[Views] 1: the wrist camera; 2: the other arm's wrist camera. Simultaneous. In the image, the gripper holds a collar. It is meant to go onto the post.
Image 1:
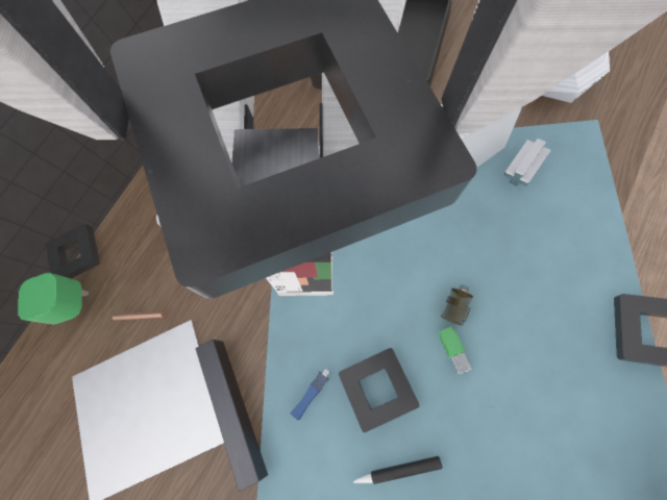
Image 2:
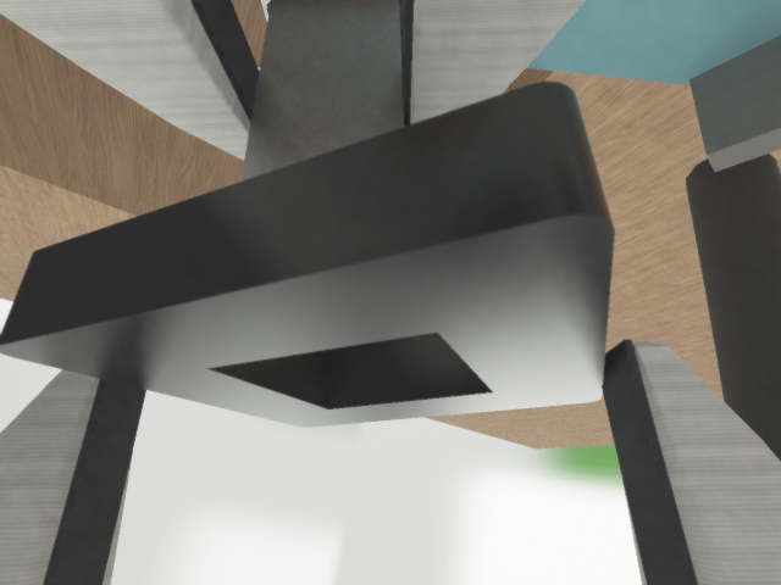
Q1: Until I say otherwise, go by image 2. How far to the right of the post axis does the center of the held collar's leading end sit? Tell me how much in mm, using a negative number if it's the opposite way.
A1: 4.9
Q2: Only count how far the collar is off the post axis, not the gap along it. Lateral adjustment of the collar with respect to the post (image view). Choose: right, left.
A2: Left
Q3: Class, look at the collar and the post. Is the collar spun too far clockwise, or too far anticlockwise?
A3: anticlockwise
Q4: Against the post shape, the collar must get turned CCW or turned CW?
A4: CW
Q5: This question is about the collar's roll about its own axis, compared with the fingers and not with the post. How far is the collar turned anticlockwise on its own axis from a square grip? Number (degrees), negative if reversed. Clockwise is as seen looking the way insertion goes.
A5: 21
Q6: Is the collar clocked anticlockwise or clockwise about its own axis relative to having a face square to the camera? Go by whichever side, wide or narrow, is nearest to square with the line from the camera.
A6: anticlockwise
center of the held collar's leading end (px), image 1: (289, 137)
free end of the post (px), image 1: (274, 165)
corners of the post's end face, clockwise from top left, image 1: (234, 129), (317, 128), (317, 204), (228, 205)
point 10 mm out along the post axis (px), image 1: (267, 141)
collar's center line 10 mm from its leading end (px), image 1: (282, 106)
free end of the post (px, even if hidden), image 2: (334, 234)
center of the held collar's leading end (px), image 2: (367, 304)
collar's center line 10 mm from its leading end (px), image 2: (367, 378)
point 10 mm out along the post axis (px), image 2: (331, 296)
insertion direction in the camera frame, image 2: [-0.02, -0.90, 0.43]
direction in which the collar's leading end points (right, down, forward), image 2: [-0.02, -0.90, 0.43]
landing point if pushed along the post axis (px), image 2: (368, 233)
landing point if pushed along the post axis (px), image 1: (294, 165)
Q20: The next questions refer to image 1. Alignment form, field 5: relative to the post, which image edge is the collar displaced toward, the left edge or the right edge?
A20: Right edge
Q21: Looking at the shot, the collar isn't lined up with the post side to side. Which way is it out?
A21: Right
